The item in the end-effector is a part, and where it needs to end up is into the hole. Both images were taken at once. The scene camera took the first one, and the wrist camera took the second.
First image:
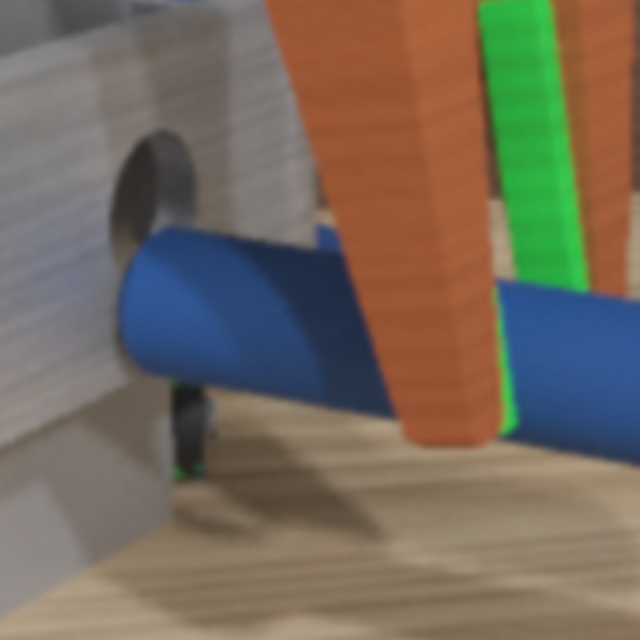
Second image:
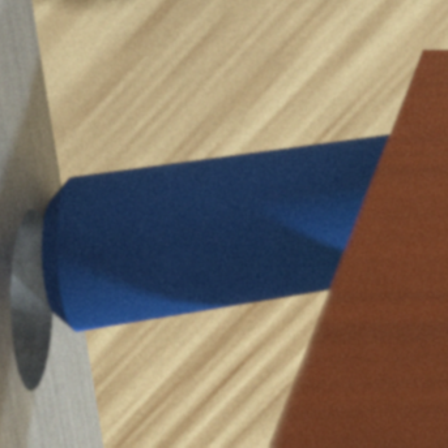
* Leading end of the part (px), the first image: [148, 298]
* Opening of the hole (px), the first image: [154, 210]
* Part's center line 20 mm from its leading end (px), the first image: [338, 331]
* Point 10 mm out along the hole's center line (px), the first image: [246, 227]
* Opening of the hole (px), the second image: [33, 297]
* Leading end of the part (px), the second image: [56, 255]
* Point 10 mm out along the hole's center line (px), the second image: [158, 279]
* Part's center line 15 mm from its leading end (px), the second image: [224, 230]
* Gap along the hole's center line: 0 mm
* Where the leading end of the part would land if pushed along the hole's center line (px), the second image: [52, 256]
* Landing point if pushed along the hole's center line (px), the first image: [146, 298]
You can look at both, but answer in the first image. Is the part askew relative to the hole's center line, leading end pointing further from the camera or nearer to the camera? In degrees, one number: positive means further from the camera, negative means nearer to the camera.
-1
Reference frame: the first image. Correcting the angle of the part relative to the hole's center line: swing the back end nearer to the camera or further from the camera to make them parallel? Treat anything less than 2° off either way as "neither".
neither
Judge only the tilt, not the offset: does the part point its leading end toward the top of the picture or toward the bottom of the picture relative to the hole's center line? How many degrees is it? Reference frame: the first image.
1° down
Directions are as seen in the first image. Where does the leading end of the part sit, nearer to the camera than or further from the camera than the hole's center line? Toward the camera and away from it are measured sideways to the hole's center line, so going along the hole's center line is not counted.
Further
